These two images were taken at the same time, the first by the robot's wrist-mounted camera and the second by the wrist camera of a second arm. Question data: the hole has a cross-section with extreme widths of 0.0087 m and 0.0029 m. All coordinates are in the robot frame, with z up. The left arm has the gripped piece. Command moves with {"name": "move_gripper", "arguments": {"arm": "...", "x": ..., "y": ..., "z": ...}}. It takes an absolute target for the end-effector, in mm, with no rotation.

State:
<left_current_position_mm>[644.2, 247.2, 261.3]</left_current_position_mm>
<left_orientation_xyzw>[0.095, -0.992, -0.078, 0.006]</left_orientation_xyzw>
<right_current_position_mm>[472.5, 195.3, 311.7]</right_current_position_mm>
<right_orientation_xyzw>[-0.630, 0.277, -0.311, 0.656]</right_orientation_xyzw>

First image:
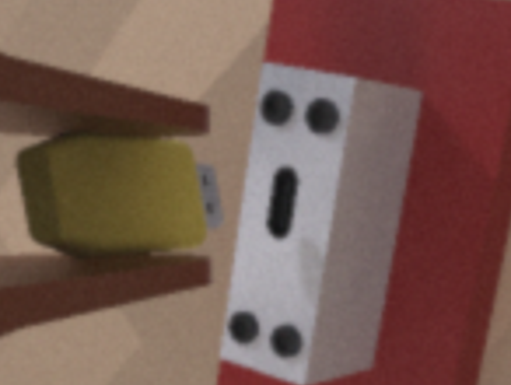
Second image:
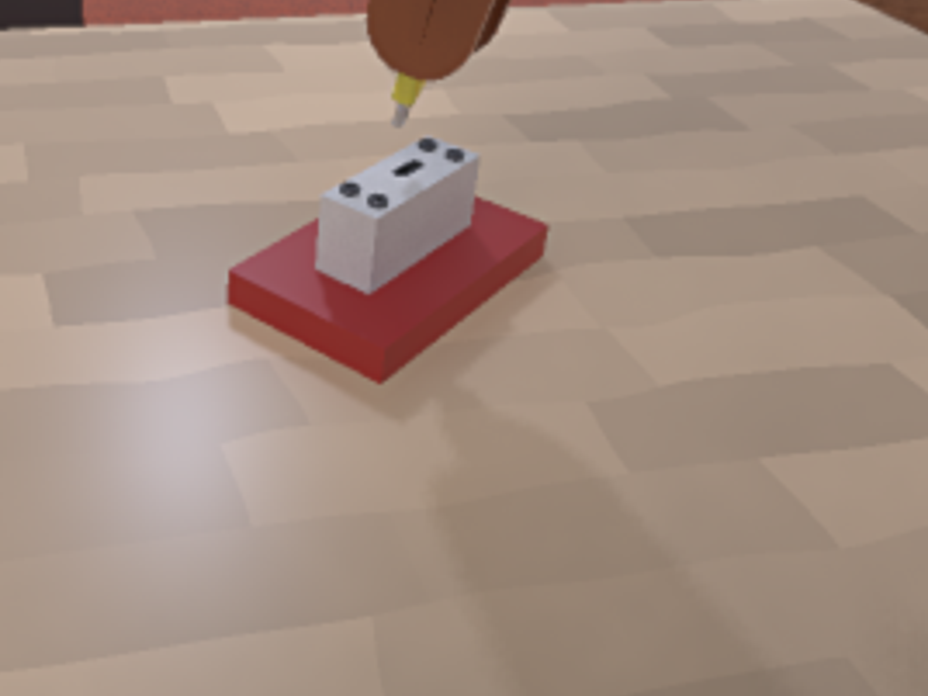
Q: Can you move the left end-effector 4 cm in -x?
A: {"name": "move_gripper", "arguments": {"arm": "left", "x": 604.2, "y": 247.2, "z": 261.3}}
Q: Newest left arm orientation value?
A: [0.095, -0.992, -0.078, 0.006]
